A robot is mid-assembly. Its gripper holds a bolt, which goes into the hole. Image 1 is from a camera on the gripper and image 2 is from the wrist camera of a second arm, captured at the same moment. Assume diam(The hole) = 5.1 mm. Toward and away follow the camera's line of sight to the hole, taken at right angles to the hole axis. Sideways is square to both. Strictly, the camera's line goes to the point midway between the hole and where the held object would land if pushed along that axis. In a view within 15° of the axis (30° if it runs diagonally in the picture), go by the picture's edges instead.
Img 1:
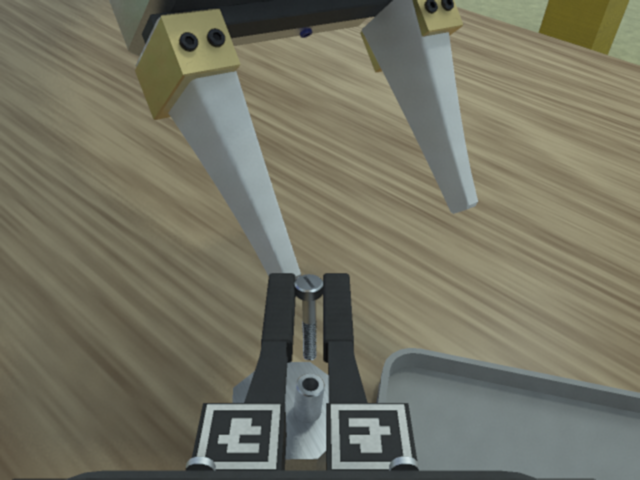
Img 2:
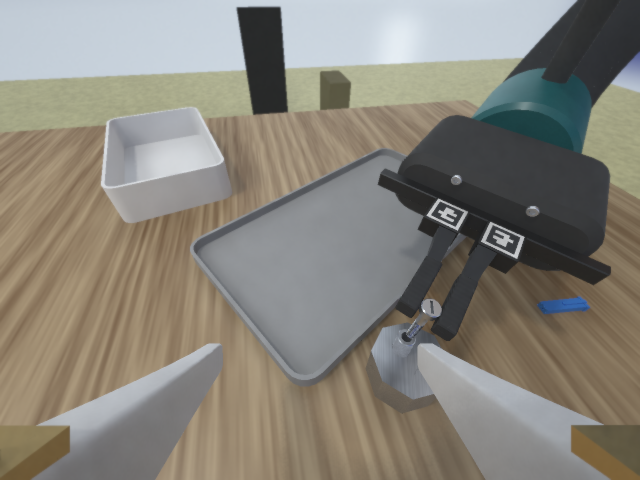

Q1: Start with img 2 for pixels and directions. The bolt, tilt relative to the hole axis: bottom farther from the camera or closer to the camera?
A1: farther

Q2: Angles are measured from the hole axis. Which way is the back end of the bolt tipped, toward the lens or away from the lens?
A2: Toward the lens

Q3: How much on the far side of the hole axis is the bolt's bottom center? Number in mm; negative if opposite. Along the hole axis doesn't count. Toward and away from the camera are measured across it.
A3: -3
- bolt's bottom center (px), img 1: [309, 356]
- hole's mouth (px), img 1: [310, 384]
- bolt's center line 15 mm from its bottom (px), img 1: [309, 317]
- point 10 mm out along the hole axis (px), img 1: [313, 362]
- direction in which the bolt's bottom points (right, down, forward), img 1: [0.00, 0.83, 0.56]
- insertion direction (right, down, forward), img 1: [-0.09, 0.78, 0.62]
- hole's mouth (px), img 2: [406, 337]
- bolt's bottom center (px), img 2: [410, 334]
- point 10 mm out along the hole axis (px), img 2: [411, 326]
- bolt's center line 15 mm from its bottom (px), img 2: [421, 320]
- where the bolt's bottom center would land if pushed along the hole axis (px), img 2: [405, 343]
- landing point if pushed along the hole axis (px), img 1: [307, 375]
